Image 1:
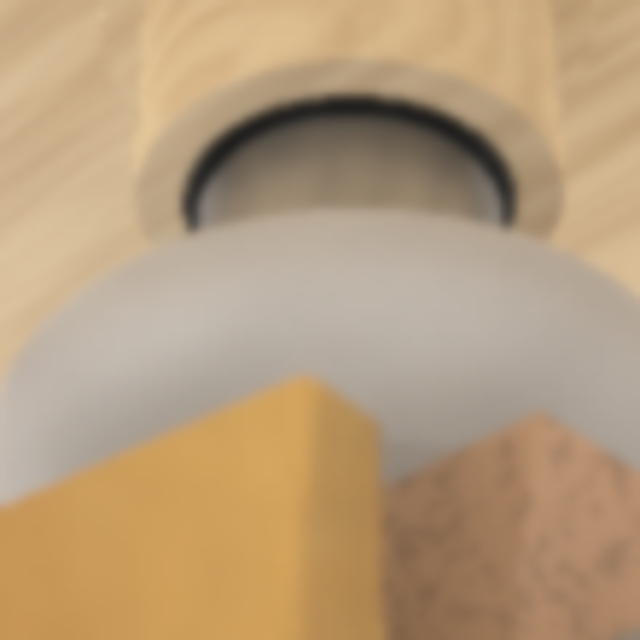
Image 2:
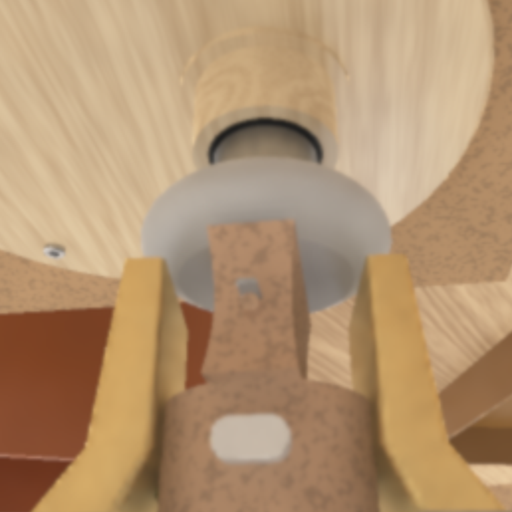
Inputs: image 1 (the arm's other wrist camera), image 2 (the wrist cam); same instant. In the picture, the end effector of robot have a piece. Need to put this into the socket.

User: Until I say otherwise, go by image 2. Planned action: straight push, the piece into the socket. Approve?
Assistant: Yes. It's lined up and straight, so slide it straight in.
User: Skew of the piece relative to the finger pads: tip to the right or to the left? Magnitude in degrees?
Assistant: 0 deg
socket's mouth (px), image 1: (349, 208)
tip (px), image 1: (349, 211)
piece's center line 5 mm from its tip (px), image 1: (351, 303)
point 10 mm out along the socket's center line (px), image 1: (352, 397)
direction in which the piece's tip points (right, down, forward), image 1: [-0.01, -0.90, 0.43]
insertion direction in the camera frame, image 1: [-0.01, -0.90, 0.43]
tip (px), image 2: (265, 158)
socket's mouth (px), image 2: (265, 157)
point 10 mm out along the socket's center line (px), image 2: (266, 221)
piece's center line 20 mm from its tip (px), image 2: (266, 294)
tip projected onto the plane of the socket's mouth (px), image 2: (265, 157)
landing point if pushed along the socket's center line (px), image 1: (349, 208)
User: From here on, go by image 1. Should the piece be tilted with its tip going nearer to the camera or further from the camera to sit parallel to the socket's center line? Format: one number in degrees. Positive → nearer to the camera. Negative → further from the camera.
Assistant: 0
